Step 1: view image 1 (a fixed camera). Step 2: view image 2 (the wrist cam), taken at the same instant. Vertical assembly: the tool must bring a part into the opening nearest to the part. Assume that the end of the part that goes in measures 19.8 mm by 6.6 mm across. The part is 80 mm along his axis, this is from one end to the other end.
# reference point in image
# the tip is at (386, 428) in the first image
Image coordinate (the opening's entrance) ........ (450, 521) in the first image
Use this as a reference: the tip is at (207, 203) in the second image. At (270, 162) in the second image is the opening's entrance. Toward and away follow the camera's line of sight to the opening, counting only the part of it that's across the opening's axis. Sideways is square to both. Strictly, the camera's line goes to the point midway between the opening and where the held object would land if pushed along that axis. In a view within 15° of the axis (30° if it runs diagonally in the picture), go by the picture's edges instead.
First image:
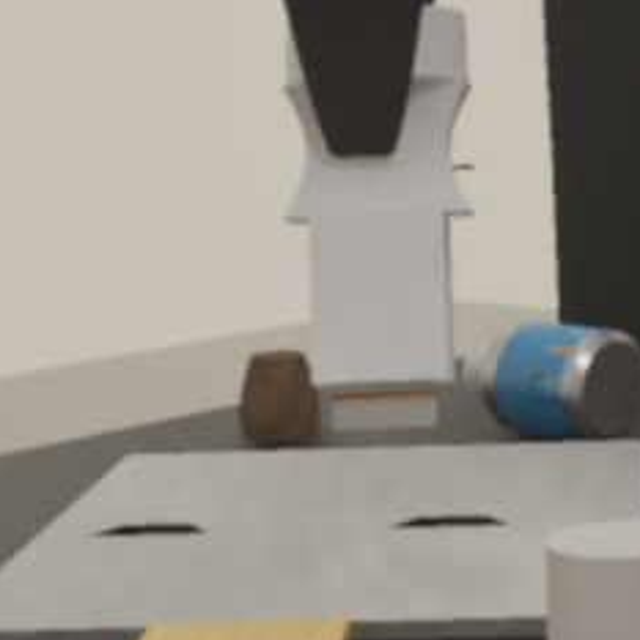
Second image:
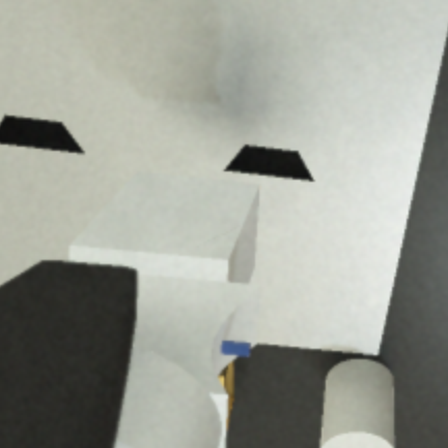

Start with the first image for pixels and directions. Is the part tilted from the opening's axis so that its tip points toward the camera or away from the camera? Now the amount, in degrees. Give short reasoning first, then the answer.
If it were straight, the part would be seen about 79° from end-on
It's seen about 91° from end-on
Its rear end leans 91 - 79 = 12° away from the camera, so its tip points toward the camera
Answer: Toward, 12°
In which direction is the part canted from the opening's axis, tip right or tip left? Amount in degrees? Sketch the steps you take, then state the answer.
Tip at (386, 428)
50 mm back along its center line: (379, 169)
If it were straight, that would be at (376, 168)
The difference has a component of 2.0 px right
At about 5.21 px/mm, that's 2.0 / 5.21 = 0.4 mm
Its rear end leans asin(0.4 / 50) = 0° that way
Answer: 0°
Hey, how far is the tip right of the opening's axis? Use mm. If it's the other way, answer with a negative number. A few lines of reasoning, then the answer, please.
Tip at (386, 428), opening at (450, 521)
Gap along the axis ≈ 18.4 mm
Pushed straight in, it lands at (390, 524)
Its miss has a component of 60.5 px left
Scale that way ≈ 5.25 px/mm
Offset = 60.5 / 5.25 = 11.5 mm
Answer: -11.5
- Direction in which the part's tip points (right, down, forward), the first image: [0.04, 0.98, -0.20]
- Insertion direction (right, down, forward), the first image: [0.04, 1.00, 0.02]
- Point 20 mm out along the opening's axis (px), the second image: (257, 210)
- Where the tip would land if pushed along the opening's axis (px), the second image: (224, 159)
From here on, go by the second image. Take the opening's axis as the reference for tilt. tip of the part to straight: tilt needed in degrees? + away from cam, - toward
-12°
